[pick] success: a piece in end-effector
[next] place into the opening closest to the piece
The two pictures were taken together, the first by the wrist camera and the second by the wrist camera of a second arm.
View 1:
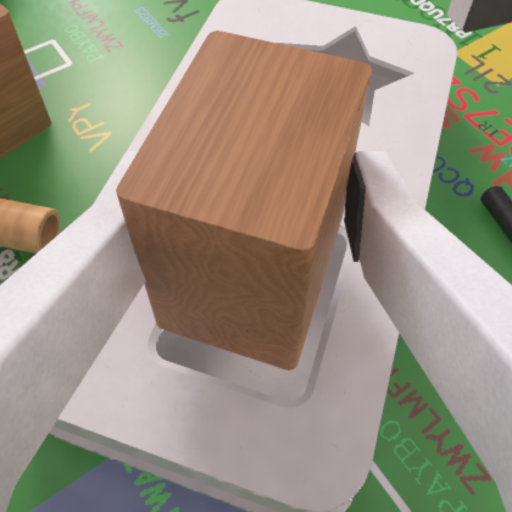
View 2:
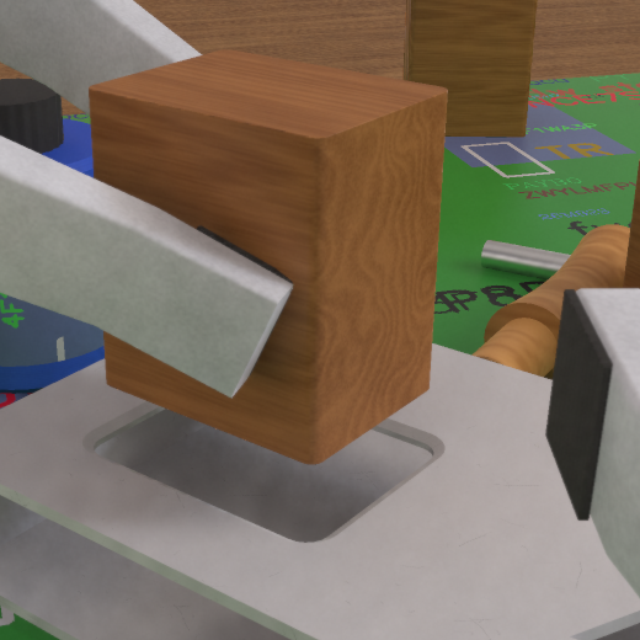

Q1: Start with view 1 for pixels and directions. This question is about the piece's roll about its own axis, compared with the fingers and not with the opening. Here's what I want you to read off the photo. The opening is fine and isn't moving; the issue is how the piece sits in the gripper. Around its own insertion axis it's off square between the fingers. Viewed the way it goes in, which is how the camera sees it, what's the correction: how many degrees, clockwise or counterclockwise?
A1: 19 degrees counterclockwise
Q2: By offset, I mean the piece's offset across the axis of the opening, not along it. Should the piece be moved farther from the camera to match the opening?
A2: No
